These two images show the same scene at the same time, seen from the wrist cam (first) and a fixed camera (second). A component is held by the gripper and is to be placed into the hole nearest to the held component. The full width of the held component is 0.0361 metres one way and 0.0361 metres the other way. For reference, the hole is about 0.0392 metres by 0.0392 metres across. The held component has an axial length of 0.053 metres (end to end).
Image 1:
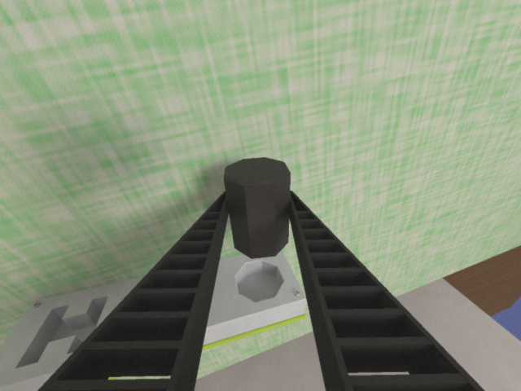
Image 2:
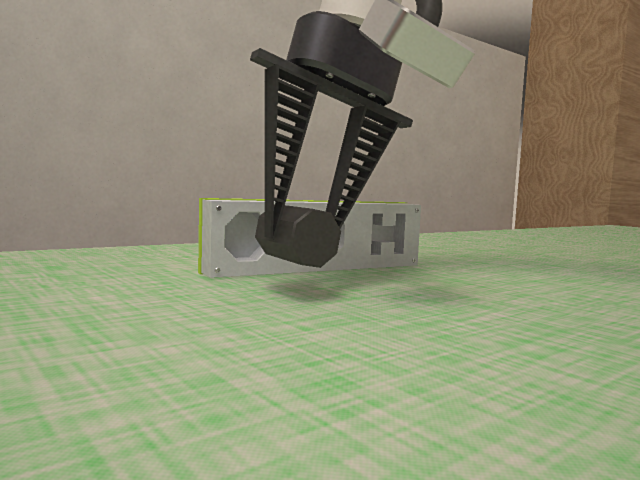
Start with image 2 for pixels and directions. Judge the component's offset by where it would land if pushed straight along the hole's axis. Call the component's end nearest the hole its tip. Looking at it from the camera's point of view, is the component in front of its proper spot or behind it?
front
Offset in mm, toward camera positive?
2 mm
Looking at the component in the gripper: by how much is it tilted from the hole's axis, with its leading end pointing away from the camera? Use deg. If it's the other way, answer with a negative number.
-1
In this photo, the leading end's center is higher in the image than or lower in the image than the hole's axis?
Higher
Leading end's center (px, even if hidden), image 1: [260, 238]
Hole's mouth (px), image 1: [259, 278]
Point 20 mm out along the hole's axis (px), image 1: [258, 262]
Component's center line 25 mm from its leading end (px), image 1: [258, 209]
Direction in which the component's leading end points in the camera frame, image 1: [0.05, 0.86, 0.51]
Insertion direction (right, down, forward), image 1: [0.02, 0.86, 0.51]
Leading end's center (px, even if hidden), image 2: [278, 230]
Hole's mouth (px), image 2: [248, 236]
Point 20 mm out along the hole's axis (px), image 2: [258, 239]
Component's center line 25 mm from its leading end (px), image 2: [295, 234]
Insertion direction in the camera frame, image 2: [-0.51, -0.11, 0.86]
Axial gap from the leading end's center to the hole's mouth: 5.5 cm
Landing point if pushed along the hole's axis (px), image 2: [248, 223]
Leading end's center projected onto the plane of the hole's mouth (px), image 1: [262, 288]
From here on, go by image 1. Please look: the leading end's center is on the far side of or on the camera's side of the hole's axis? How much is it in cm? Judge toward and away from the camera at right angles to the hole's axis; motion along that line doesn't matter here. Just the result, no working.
1.0 cm to the camera's side
